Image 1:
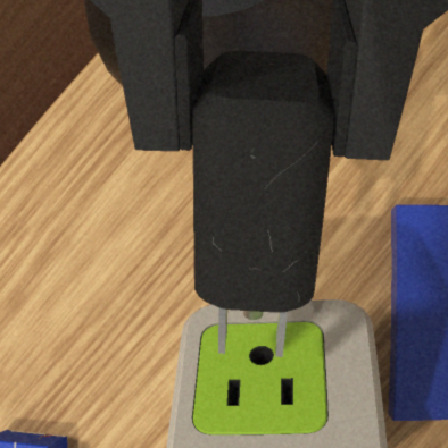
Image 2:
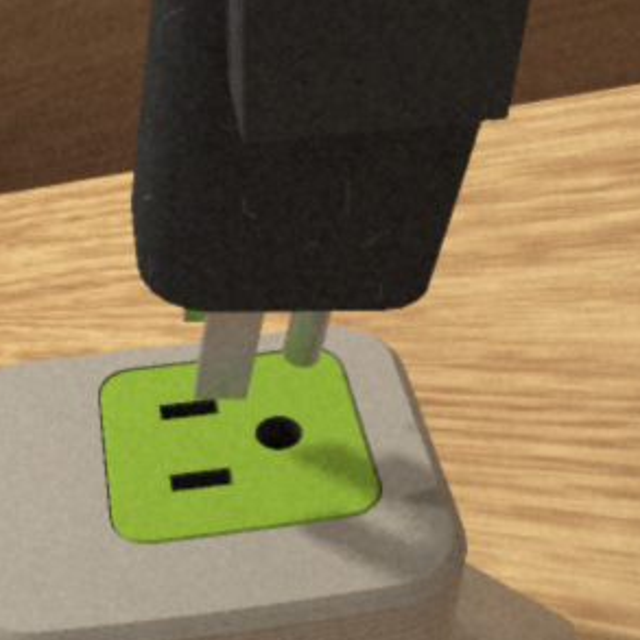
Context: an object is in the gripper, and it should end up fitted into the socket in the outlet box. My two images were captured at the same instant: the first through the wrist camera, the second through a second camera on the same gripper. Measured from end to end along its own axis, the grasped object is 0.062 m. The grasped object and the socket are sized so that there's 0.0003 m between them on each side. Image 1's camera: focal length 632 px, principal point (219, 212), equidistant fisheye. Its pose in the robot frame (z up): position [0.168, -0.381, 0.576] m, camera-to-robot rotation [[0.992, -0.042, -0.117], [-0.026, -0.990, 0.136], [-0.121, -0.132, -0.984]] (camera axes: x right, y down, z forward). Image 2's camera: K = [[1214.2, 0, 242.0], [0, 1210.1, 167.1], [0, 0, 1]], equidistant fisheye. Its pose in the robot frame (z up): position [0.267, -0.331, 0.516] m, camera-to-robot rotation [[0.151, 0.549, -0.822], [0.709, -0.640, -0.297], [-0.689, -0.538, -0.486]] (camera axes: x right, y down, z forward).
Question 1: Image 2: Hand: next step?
Swing the object's back end 9 deg to the left and 5 deg further from the camera, pivoting on its leading end. Shift the object 2.9 mm to the left and 1.7 mm nearer to the camera. Then guide it straight in.
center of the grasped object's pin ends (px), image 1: (251, 331)
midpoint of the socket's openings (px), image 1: (260, 374)
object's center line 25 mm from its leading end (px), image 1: (257, 242)
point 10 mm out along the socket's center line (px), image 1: (258, 349)
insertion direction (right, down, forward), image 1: [0.11, 0.77, 0.63]
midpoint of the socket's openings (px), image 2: (234, 438)
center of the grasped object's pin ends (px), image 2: (254, 356)
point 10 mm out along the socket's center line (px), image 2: (231, 383)
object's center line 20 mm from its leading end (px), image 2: (279, 238)
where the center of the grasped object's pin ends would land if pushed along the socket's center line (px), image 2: (256, 428)
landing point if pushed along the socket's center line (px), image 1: (255, 364)
